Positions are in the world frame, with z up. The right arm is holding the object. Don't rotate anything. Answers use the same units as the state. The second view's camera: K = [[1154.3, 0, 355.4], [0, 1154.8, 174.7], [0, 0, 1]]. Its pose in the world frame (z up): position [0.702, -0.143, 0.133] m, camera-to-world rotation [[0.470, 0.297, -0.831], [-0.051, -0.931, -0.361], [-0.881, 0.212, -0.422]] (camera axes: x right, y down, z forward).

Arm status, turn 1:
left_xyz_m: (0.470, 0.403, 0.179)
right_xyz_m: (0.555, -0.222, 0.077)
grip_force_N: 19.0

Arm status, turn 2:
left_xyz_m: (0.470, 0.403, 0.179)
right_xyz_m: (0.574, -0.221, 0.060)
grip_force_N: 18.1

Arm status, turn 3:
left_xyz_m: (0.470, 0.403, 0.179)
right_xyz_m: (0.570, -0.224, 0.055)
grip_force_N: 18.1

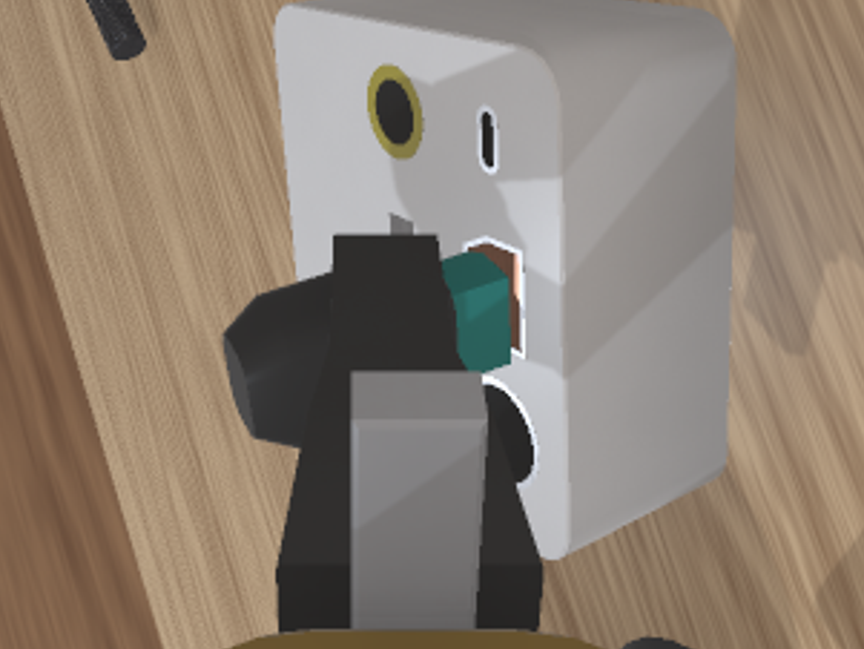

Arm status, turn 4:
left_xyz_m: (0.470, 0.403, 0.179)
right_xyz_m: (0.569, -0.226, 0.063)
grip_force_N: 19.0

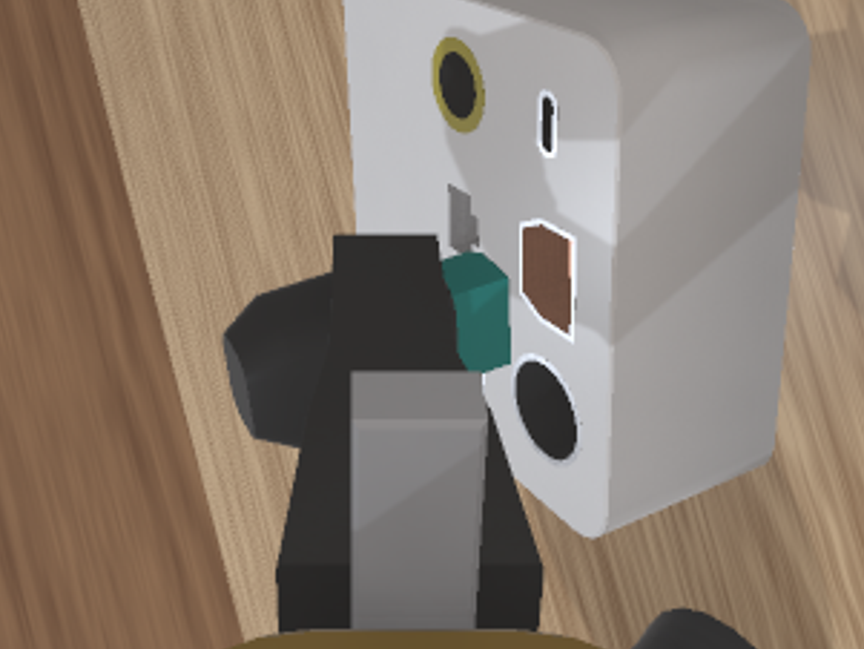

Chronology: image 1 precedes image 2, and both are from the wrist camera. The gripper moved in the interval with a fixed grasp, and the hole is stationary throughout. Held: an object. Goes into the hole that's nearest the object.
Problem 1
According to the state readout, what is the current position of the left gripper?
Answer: (0.470, 0.403, 0.179)

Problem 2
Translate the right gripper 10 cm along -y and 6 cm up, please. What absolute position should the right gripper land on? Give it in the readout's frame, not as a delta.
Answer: (0.569, -0.326, 0.123)

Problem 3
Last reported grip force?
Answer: 19.0 N

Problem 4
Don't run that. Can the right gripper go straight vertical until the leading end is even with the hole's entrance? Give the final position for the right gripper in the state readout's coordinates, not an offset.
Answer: (0.569, -0.226, 0.053)
